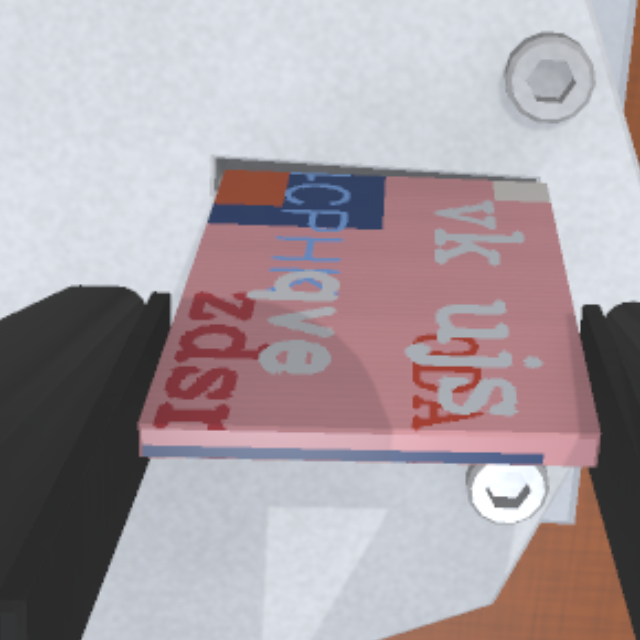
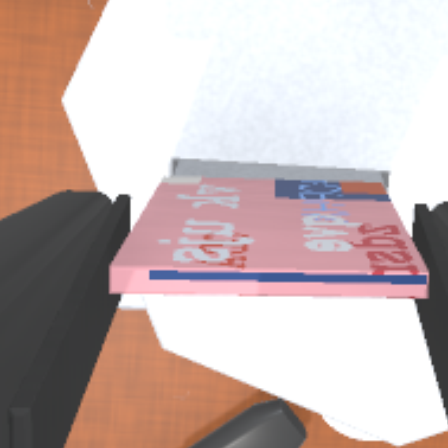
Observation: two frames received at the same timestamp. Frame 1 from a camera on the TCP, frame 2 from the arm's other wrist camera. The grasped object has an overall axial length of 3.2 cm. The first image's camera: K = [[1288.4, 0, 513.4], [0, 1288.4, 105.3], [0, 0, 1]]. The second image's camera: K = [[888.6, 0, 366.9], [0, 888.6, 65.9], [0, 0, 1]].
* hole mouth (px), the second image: (281, 178)
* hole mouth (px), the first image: (376, 186)
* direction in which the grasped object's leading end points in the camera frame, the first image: [-0.07, -0.37, 0.93]
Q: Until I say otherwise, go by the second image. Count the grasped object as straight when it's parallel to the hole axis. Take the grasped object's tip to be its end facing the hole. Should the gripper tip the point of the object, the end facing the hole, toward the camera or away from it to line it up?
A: Toward the camera
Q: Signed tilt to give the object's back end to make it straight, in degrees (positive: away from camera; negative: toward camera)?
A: +7°
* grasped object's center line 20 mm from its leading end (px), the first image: (379, 327)
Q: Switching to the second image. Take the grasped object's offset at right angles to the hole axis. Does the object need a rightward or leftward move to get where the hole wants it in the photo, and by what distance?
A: Rightward, 0.8 mm
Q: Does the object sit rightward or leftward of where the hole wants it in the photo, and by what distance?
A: Leftward, 0.8 mm
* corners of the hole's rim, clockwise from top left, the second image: (171, 160), (389, 173), (387, 195), (170, 182)
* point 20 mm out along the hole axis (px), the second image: (279, 251)
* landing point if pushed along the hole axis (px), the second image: (274, 182)
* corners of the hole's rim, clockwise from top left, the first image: (214, 158), (536, 180), (533, 212), (213, 192)
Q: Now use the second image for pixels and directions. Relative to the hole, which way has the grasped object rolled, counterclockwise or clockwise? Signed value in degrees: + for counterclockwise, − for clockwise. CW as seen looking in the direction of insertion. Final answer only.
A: 2
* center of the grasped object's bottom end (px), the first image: (387, 187)
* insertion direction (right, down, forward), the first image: [-0.08, -0.25, 0.97]
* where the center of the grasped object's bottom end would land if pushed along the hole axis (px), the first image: (387, 180)
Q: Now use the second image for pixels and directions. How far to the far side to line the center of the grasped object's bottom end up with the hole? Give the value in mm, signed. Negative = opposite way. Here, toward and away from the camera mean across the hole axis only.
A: -0.5
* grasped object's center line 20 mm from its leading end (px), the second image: (272, 238)
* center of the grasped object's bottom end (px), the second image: (273, 188)
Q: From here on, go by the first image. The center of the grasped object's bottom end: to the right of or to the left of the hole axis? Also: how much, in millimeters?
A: 0.8 mm right
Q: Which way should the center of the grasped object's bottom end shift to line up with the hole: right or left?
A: left
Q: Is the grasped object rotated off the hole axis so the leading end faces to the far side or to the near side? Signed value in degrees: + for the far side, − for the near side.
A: -7
